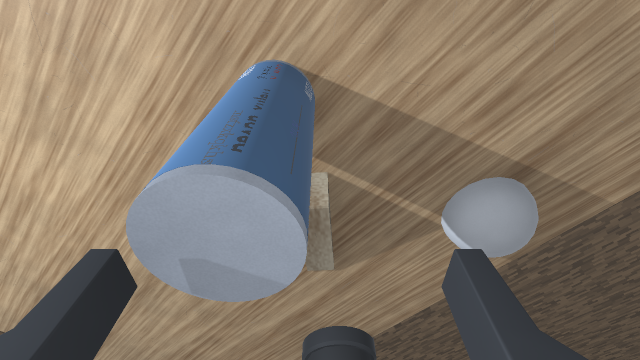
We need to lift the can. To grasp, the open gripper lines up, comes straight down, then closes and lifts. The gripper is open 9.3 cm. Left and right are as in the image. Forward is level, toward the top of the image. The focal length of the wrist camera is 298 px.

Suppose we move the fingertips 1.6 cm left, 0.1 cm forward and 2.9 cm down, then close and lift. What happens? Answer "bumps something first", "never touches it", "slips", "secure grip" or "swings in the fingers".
secure grip
